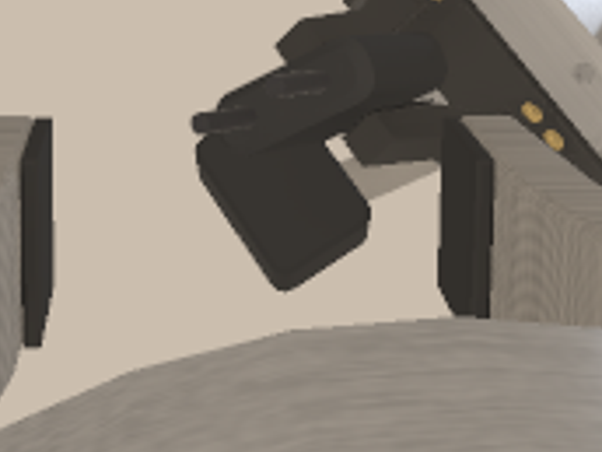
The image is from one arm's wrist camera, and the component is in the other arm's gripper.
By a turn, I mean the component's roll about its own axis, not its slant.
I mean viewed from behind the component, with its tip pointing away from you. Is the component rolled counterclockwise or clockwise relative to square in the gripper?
Counterclockwise

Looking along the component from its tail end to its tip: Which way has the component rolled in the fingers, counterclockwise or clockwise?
Counterclockwise

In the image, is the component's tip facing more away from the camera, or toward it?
Toward

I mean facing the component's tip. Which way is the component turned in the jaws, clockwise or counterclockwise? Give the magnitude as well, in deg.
16 deg clockwise

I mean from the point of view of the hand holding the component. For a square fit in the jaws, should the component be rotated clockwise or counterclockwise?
Clockwise
